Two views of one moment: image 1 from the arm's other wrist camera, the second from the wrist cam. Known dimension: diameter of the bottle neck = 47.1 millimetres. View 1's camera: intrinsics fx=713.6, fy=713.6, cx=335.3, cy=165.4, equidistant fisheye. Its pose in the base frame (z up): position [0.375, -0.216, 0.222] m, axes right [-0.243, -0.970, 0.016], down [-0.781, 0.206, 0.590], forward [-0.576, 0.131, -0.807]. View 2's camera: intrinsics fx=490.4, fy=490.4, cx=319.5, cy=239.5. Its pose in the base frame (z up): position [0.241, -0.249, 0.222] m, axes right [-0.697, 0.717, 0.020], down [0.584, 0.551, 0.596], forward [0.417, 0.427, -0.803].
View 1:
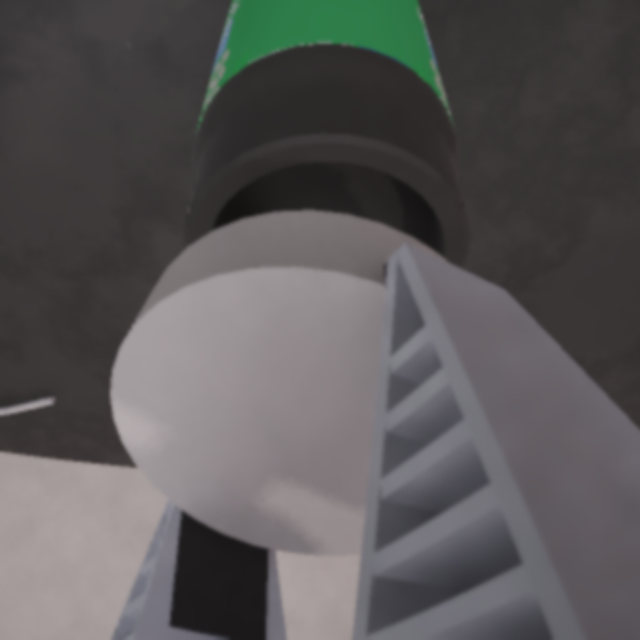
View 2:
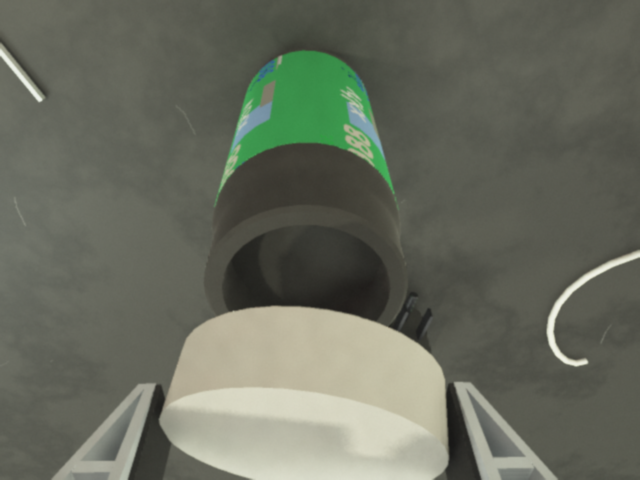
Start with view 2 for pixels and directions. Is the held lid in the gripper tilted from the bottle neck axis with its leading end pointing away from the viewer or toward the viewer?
Toward
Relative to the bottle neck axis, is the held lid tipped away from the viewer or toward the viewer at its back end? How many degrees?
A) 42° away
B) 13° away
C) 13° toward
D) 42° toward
B
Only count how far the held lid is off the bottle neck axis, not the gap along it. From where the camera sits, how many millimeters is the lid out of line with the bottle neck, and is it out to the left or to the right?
1.0 mm, to the right
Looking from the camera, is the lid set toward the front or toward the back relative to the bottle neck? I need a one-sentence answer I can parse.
It is set toward the back.
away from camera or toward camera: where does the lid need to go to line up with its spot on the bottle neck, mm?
toward camera, 1.2 mm
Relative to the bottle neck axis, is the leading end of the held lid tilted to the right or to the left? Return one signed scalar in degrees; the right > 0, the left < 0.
8
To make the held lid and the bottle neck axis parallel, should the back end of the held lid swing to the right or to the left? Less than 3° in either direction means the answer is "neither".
Right
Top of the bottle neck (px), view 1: [327, 258]
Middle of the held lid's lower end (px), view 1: [316, 370]
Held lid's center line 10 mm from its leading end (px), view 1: [307, 418]
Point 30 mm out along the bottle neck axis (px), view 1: [328, 412]
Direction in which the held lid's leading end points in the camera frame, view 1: [0.10, -0.39, 0.92]
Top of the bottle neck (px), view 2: [306, 293]
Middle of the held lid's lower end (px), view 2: [311, 377]
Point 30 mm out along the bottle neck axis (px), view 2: [306, 406]
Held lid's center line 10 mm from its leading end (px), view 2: [304, 429]
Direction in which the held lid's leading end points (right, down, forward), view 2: [0.12, -0.75, 0.65]
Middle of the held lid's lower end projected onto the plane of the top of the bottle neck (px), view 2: [310, 297]
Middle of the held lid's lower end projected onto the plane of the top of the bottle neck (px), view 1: [317, 259]
